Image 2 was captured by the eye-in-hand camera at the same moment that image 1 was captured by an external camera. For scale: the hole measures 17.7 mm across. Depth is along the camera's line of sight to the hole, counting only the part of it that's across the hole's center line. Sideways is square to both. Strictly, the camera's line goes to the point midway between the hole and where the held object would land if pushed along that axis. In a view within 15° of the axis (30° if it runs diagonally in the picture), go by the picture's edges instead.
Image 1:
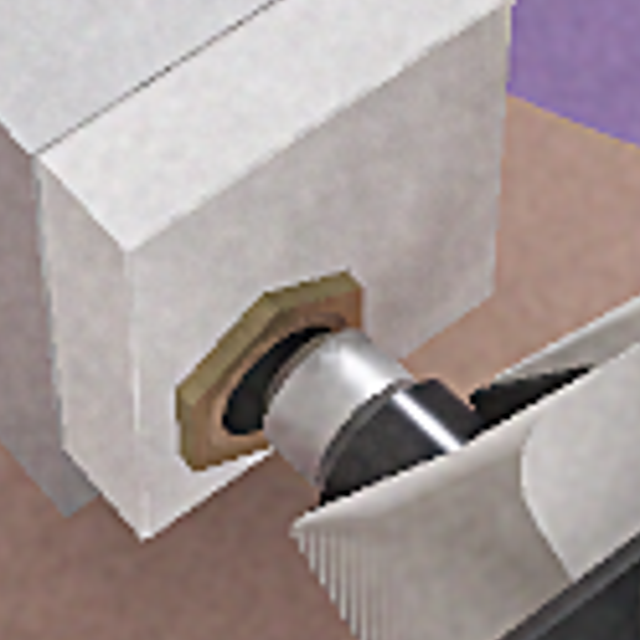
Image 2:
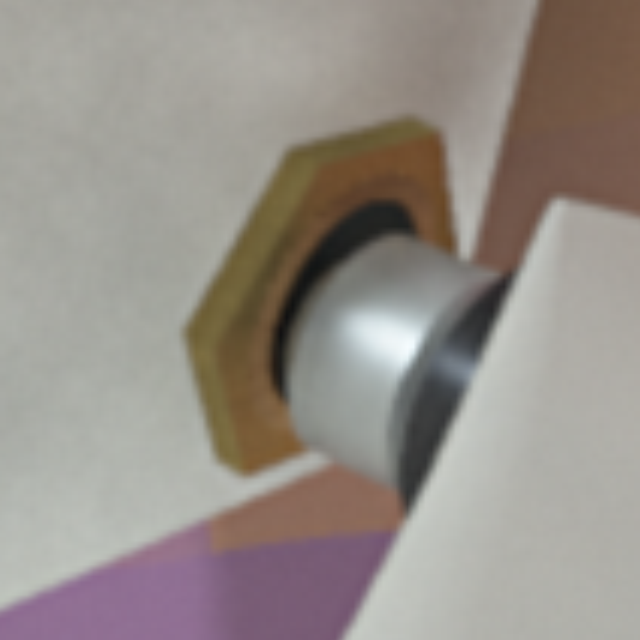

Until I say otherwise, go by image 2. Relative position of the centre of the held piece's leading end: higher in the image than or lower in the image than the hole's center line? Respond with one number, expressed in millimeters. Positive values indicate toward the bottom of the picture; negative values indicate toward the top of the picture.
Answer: 2.1
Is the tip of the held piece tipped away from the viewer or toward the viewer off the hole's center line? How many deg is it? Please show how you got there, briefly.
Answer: If it were straight, the held piece would be seen about 60° from end-on
It's seen about 58° from end-on
Its back end leans 60 - 58 = 2° toward the viewer, so its tip points away from the viewer
Answer: 2 degrees away
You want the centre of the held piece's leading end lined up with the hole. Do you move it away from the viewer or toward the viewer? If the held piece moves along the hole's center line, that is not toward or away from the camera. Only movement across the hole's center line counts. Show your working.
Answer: Image 2: tip at [339, 332], hole at [345, 303]
Image 1: tip at [301, 374], hole at [279, 380]
Let g be the gap along the axis, d the offset away from image 2's camera, and s the offset downward in image 2
s ≈ 2.1 mm
In image 2 it looks 0.7 mm out along the axis: 0.87 g + 0.5 d = 0.7
In image 1 it looks 2.5 mm across the axis (right is positive): -0.77 d - 0.64 s = 2.5
Solving: g = 3.7 mm, d = -5.0 mm
Answer: away
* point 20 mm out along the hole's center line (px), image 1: [387, 495]
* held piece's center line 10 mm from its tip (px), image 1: [360, 428]
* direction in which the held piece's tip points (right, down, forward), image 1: [-0.65, -0.51, 0.56]
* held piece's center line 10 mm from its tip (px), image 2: [446, 382]
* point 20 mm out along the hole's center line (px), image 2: [554, 417]
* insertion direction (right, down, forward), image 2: [-0.81, -0.38, 0.45]
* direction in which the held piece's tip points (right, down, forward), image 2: [-0.82, -0.31, 0.47]
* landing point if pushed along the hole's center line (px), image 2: [303, 311]
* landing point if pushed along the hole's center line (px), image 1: [282, 353]
